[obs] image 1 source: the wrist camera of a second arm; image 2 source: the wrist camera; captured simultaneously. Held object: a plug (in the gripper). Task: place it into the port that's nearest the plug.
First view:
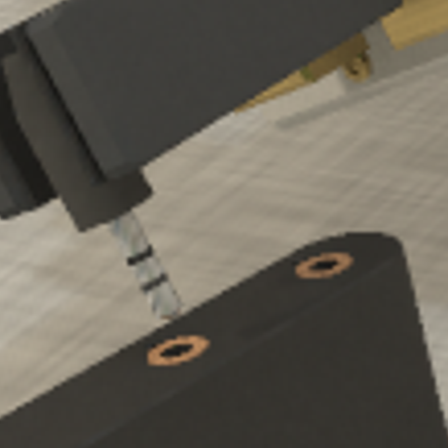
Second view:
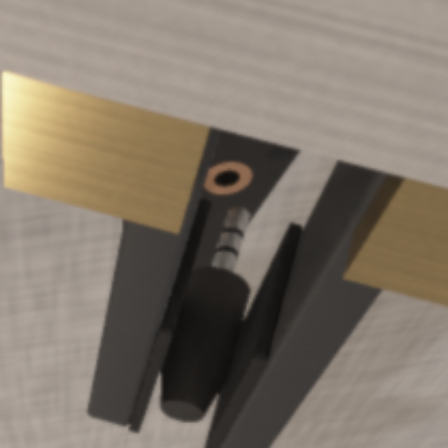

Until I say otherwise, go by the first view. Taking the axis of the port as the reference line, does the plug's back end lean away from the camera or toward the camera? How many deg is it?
Away, 12 degrees

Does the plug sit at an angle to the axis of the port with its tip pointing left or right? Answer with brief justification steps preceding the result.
Tip at (172, 315)
10 mm back along its center line: (132, 242)
If it were straight, that would be at (150, 239)
The difference has a component of 17.5 px left
At about 8.49 px/mm, that's 17.5 / 8.49 = 2.1 mm
Its back end leans asin(2.1 / 10) = 12° that way, so its tip points right
=> Right

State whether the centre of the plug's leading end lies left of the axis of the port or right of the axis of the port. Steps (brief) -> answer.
Tip at (172, 315), port at (177, 350)
Gap along the axis ≈ 5.4 mm
Pushed straight in, it lands at (183, 355)
Its miss has a component of 5.1 px right
Scale that way ≈ 8.27 px/mm
Offset = 5.1 / 8.27 = 0.6 mm
=> Right

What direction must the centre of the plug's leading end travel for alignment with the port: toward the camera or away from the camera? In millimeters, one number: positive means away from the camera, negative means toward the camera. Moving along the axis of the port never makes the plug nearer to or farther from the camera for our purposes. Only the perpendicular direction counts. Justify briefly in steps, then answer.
The first view: tip at (172, 315), port at (177, 350)
The second view: tip at (239, 211), port at (227, 178)
Let g be the gap along the axis, d the offset away from the first view's camera, and s the offset to the right in the first view
s ≈ 0.6 mm
In the first view it looks 4.3 mm out along the axis: 0.93 g + 0.37 d = 4.3
In the second view it looks 5.1 mm out along the axis: 0.8 g - 0.52 d - 0.3 s = 5.1
Solving: g = 5.4 mm, d = -1.9 mm
=> +1.9
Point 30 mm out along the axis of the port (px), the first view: (109, 121)
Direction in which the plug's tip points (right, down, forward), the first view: [0.42, 0.86, 0.28]
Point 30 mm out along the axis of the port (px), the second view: (237, 349)
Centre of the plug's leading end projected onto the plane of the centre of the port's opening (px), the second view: (237, 182)
